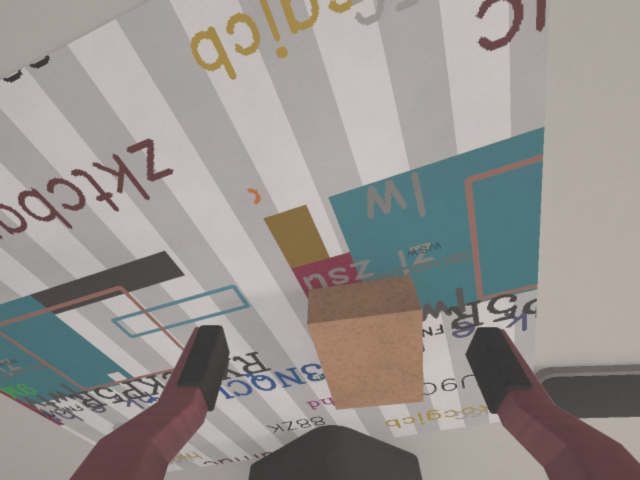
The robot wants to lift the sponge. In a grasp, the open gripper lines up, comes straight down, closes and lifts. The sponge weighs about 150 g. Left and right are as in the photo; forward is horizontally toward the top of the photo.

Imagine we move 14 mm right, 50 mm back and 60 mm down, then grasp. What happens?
It's held firmly, and lifts cleanly.
